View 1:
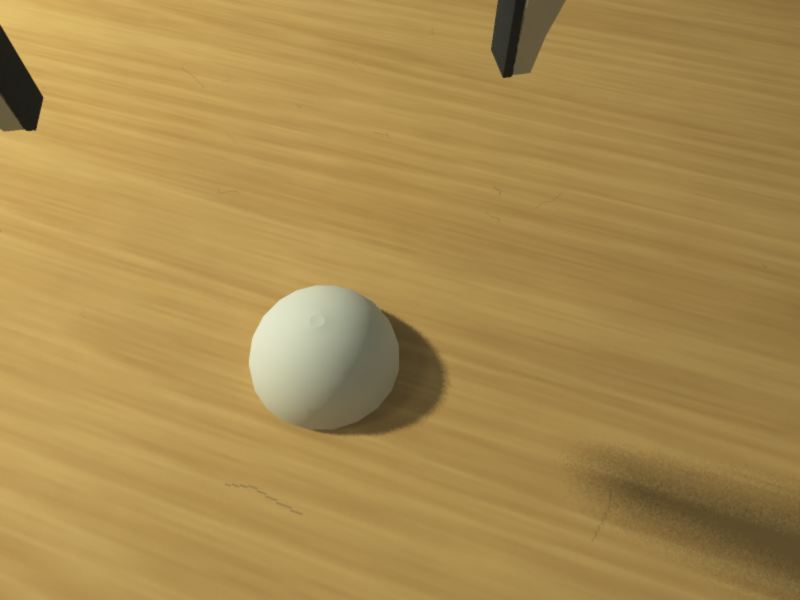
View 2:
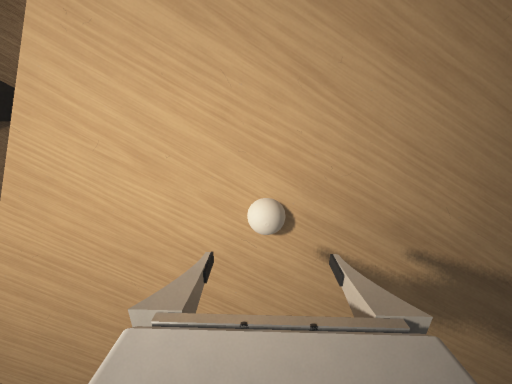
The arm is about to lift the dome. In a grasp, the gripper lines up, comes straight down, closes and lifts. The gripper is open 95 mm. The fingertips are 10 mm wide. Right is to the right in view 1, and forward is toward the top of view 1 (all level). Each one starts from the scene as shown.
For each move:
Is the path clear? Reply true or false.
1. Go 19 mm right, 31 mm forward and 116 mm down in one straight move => false
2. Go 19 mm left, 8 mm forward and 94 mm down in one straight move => true
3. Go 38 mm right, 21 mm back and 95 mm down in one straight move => false
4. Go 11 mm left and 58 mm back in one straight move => true
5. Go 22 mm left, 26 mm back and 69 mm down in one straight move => true
